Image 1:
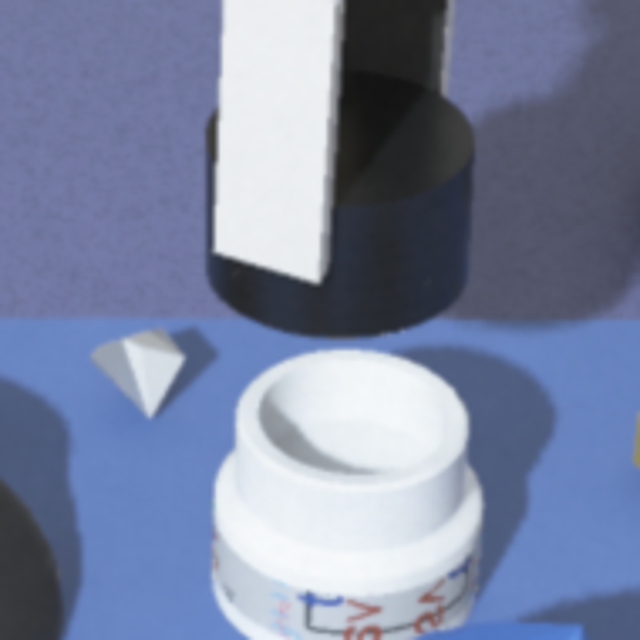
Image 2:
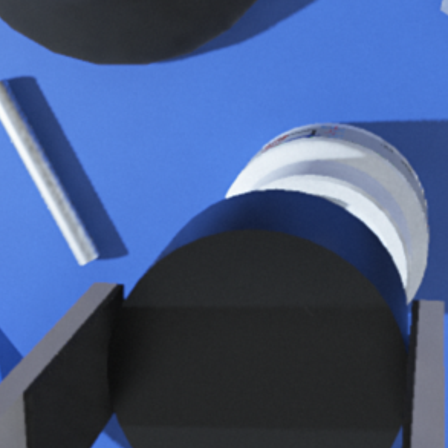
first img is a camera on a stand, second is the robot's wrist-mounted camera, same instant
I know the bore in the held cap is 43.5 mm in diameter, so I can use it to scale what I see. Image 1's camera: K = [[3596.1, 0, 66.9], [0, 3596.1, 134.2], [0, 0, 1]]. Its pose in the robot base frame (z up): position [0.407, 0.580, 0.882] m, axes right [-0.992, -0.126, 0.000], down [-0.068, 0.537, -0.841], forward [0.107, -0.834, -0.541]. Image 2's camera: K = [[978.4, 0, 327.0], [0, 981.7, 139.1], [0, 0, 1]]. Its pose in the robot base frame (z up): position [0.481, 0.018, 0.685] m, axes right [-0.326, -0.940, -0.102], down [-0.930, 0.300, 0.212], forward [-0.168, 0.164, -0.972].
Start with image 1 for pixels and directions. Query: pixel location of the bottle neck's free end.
(352, 416)
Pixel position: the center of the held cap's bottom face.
(336, 267)
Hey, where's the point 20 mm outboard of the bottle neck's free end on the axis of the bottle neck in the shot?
(357, 325)
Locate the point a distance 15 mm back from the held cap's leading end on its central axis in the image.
(338, 193)
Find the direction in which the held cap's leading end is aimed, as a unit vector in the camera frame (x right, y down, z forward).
[0.02, 0.86, 0.51]
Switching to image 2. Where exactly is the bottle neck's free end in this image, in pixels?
(311, 271)
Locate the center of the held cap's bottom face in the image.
(278, 314)
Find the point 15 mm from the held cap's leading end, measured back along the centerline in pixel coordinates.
(267, 347)
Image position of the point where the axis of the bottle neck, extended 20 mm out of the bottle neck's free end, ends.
(299, 308)
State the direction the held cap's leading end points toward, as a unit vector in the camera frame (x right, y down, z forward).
[0.08, -0.18, 0.98]
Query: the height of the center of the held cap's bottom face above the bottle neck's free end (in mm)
32.6 mm
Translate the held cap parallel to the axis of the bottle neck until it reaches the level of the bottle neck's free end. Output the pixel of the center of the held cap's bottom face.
(301, 254)
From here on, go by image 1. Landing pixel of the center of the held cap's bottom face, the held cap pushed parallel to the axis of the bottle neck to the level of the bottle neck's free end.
(329, 416)
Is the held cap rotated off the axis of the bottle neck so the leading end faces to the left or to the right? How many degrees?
right, 1.3°
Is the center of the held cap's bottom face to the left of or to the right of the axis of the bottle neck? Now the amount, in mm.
left, 4.2 mm
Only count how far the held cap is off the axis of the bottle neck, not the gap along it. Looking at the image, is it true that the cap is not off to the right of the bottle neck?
Yes
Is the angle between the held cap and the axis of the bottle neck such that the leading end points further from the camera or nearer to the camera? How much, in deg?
nearer, 2.1°
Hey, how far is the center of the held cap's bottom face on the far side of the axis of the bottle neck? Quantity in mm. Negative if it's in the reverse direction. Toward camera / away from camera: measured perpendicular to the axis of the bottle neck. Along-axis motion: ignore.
-0.6
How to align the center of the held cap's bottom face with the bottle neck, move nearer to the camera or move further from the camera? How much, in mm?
further, 0.6 mm
